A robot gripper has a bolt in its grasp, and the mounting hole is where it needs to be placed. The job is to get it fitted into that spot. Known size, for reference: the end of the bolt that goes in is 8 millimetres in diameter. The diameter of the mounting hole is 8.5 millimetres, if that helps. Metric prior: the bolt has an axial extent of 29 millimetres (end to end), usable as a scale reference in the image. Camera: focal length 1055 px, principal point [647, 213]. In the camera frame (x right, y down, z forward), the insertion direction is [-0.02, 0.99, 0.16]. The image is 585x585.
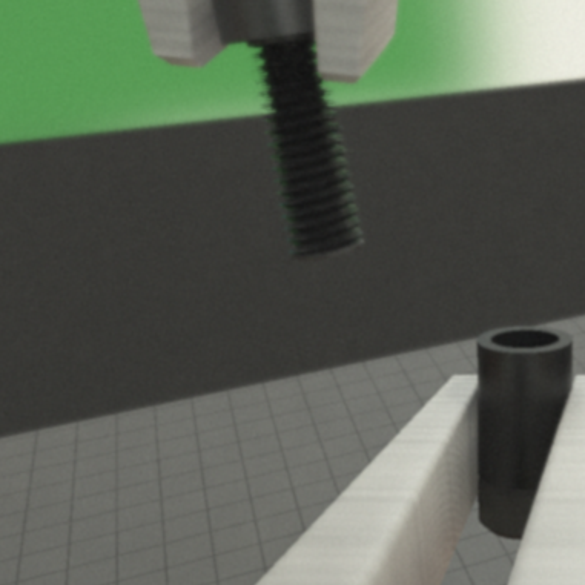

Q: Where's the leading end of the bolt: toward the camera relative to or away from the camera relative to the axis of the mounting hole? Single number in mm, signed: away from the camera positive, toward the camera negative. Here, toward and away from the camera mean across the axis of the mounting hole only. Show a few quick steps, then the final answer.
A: Tip at [328, 251], mounting hole at [525, 338]
Gap along the axis ≈ 13.4 mm
Pushed straight in, it lands at [331, 372]
Its miss has a component of 26.6 px toward the camera
Scale that way ≈ 2.5 px/mm
Offset = 26.6 / 2.5 = 10.6 mm
Answer: -10.6
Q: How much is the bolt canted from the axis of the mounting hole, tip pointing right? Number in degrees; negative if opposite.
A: 9
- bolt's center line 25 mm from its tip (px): [280, 15]
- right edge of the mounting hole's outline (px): [559, 337]
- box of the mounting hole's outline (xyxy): [490, 329, 559, 348]
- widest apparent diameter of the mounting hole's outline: 69 px
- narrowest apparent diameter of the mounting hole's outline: 19 px
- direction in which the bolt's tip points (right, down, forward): [0.14, 0.97, 0.19]
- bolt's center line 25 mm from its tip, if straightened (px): [321, 13]
